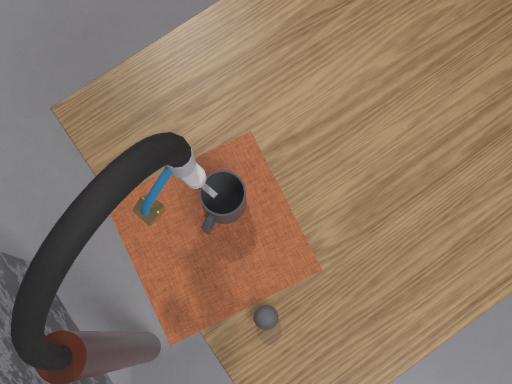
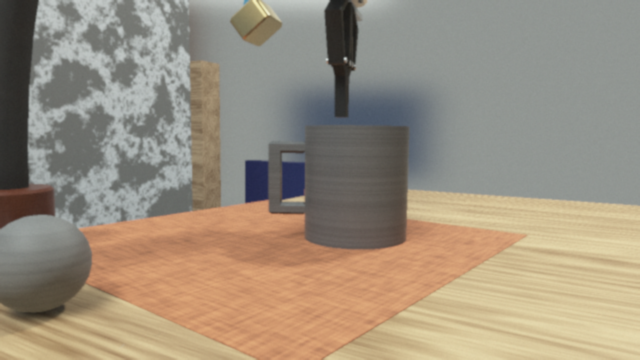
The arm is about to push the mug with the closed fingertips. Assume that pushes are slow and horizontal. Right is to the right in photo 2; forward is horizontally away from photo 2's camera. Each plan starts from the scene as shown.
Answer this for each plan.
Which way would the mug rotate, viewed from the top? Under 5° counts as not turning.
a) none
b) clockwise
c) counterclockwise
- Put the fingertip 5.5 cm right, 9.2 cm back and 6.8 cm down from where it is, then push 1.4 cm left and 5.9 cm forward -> c
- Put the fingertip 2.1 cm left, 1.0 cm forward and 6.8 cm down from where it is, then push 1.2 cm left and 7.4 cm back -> c
